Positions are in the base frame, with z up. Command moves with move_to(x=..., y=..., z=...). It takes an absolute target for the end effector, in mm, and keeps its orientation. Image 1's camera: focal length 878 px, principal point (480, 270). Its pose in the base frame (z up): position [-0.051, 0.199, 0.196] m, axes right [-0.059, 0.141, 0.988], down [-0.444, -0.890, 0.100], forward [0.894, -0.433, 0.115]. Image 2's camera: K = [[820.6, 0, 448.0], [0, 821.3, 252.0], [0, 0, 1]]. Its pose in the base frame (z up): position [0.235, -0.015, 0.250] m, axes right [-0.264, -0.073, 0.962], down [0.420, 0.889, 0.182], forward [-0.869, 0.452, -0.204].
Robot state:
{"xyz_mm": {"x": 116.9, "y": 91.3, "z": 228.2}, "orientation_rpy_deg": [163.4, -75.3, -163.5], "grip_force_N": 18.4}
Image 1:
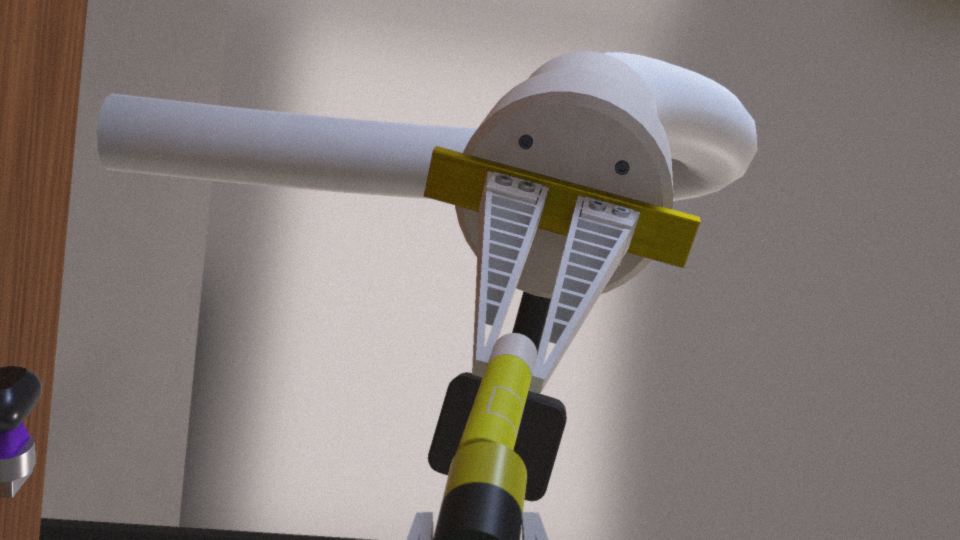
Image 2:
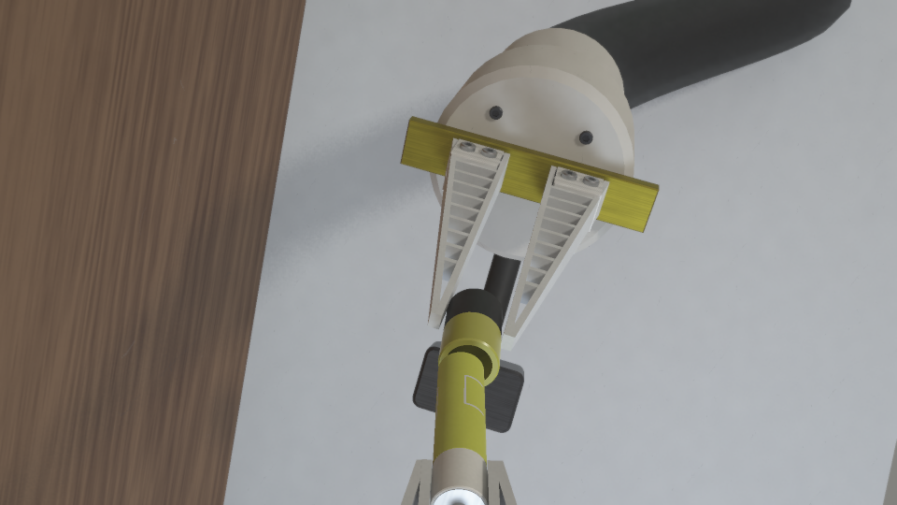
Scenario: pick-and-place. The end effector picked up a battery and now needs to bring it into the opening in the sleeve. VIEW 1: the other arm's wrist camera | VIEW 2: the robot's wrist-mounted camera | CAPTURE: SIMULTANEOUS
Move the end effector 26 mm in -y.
move_to(x=116.9, y=65.3, z=228.2)

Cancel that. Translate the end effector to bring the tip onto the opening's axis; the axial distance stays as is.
move_to(x=116.6, y=92.5, z=229.7)
